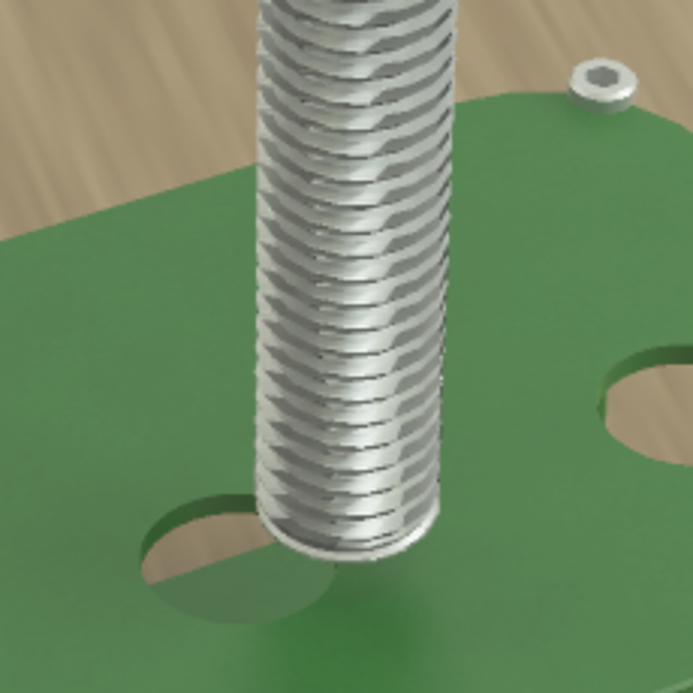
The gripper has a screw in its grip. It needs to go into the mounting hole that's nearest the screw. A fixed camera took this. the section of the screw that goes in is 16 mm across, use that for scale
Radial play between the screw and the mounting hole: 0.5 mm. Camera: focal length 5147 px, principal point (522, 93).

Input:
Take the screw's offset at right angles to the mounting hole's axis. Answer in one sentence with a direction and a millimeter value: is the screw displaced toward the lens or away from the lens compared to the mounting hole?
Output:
It is displaced 0.9 mm toward the lens.
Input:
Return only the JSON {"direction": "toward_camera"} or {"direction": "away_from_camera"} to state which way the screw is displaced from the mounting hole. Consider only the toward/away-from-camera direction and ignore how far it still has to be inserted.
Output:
{"direction": "toward_camera"}
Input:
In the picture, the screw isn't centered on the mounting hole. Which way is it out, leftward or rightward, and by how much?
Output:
Rightward, 9.0 mm
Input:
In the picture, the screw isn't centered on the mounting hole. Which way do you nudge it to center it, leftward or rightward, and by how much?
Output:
Leftward, 9.0 mm
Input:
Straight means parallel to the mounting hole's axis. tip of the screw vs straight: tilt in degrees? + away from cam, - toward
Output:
+2°
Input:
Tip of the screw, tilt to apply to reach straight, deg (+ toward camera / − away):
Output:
2°
